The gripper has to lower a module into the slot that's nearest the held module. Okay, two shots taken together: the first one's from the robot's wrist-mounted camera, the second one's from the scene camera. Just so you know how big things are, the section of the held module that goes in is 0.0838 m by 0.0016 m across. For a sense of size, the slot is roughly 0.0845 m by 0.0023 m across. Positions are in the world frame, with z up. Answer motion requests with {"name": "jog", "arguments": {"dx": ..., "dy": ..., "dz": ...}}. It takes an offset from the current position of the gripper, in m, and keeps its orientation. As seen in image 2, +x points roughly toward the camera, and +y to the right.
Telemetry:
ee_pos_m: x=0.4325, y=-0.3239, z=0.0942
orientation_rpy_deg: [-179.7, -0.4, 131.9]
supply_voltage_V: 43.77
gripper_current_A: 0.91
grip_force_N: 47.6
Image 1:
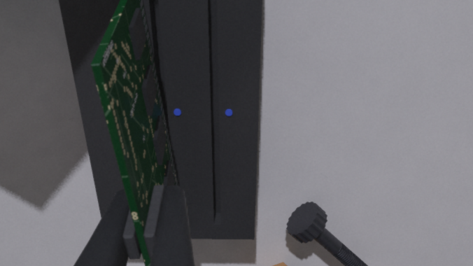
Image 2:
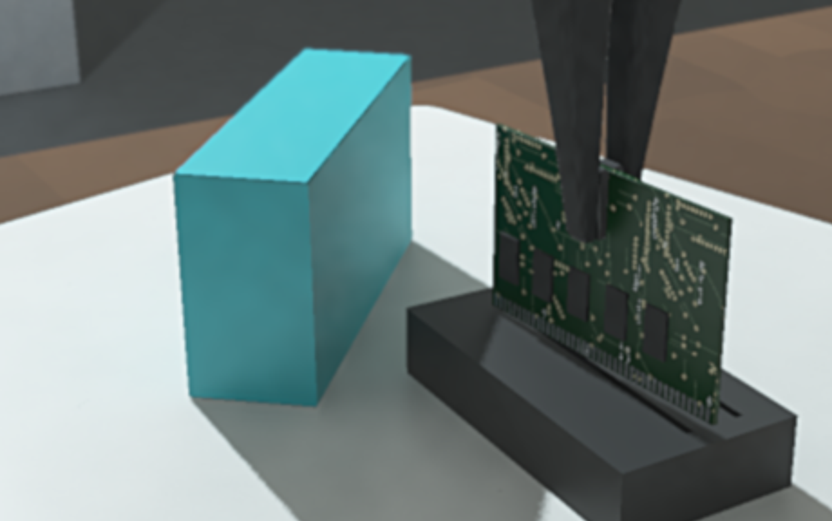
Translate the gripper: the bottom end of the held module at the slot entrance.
{"name": "jog", "arguments": {"dx": -0.0033, "dy": -0.0026, "dz": -0.0018}}
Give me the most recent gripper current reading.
0.91 A
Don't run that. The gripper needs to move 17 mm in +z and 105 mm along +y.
{"name": "jog", "arguments": {"dx": 0.0000, "dy": 0.1050, "dz": 0.0170}}
